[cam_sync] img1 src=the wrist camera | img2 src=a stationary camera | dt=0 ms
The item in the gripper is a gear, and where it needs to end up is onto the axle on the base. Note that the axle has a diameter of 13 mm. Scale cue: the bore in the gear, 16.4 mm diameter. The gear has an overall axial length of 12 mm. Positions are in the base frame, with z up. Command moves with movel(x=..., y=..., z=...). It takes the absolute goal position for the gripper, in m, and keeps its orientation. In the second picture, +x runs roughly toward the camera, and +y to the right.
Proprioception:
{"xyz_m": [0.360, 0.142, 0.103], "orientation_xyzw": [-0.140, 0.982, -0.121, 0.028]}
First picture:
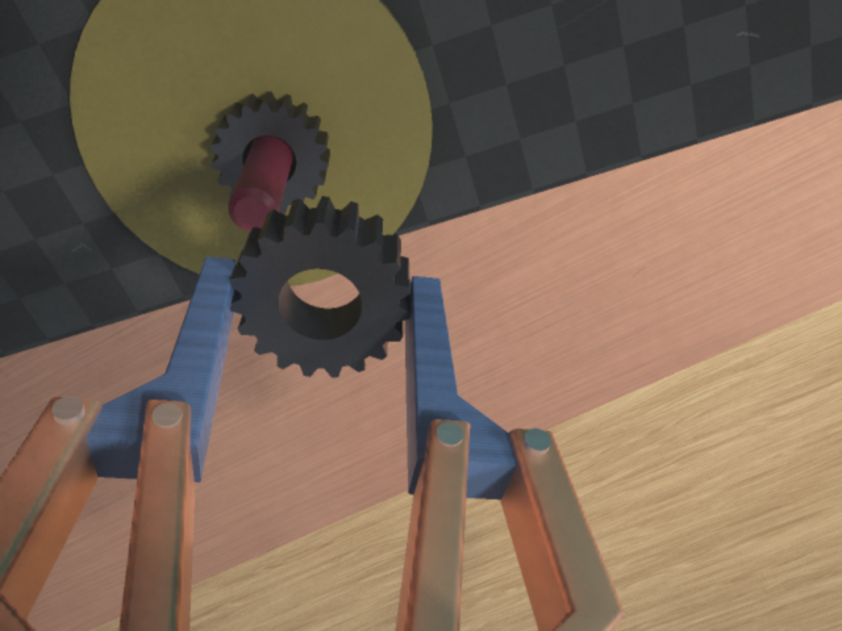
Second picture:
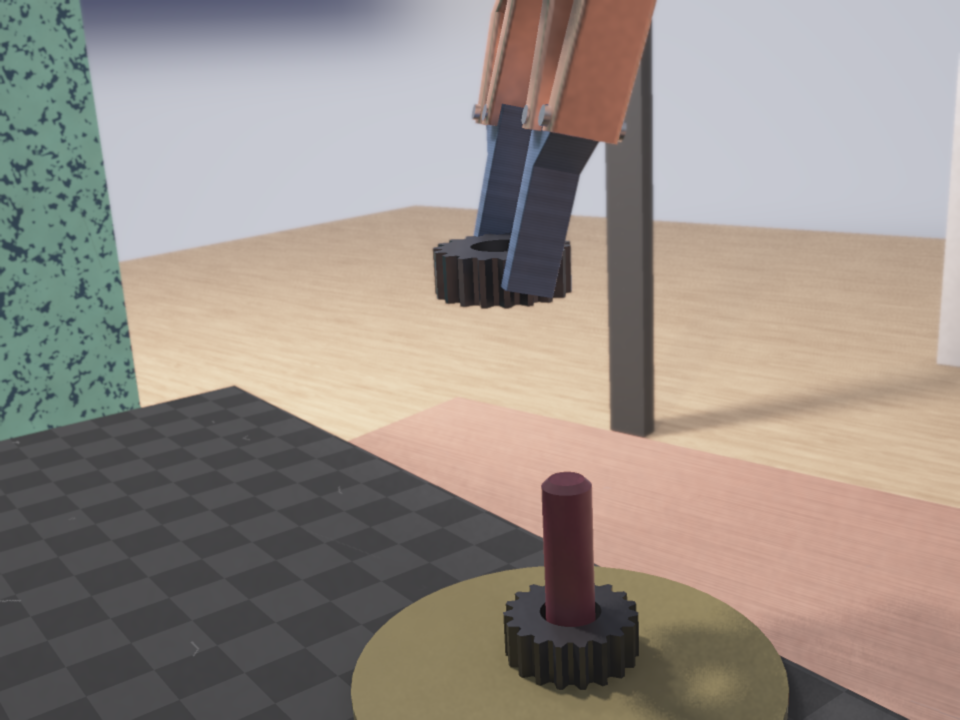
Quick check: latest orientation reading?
[-0.140, 0.982, -0.121, 0.028]
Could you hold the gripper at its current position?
movel(x=0.360, y=0.142, z=0.103)
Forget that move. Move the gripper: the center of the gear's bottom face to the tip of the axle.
movel(x=0.378, y=0.157, z=0.058)
